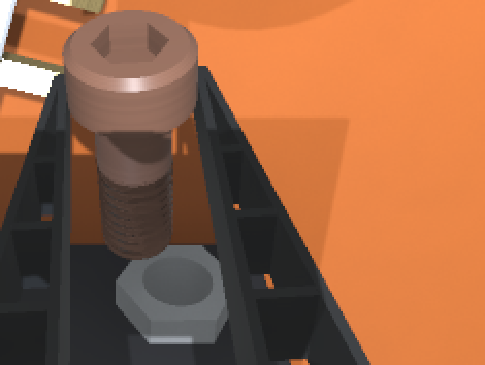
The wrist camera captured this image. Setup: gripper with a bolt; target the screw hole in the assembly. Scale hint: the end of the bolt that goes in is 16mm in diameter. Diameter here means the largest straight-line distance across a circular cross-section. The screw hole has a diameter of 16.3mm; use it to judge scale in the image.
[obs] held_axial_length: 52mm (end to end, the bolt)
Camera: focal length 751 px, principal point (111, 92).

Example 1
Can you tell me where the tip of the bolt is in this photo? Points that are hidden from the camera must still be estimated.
(137, 233)
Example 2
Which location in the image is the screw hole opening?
(177, 280)
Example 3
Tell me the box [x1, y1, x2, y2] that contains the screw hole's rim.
[142, 256, 213, 305]
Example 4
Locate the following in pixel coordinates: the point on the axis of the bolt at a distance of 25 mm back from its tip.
(134, 152)
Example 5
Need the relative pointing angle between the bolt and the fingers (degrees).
90°
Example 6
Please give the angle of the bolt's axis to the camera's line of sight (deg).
41°
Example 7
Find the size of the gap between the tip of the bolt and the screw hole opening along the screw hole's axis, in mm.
12 mm
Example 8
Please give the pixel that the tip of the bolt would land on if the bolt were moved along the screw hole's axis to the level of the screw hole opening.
(135, 275)
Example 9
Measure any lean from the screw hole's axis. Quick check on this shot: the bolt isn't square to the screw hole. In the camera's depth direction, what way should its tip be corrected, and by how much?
Toward the camera, 10°
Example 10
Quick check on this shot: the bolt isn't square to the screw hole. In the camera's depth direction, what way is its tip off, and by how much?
Away from the camera, 10°
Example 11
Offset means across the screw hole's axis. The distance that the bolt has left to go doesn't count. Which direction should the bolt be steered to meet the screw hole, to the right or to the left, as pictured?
It should be steered to the right.
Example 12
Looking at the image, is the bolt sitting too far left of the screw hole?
Yes
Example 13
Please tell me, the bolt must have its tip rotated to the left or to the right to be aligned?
To the left.
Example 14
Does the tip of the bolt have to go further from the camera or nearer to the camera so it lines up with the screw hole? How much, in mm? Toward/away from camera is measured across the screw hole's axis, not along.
0 mm
